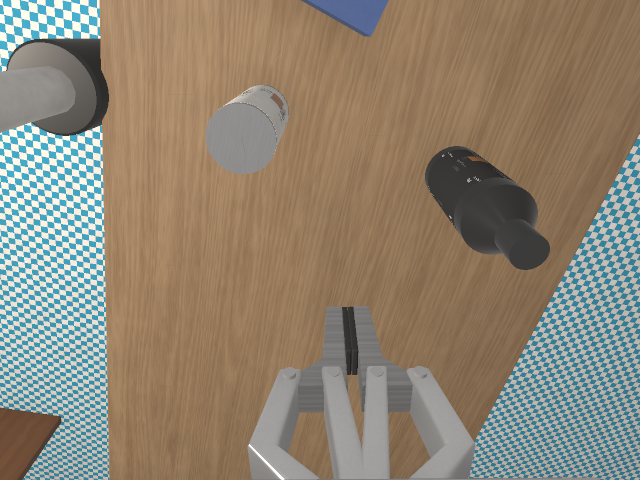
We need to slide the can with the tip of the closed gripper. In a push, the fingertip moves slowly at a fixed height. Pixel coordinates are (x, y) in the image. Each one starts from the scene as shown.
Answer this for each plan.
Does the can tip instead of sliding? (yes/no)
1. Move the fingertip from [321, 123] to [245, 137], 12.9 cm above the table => yes
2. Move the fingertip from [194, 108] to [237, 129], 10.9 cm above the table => yes
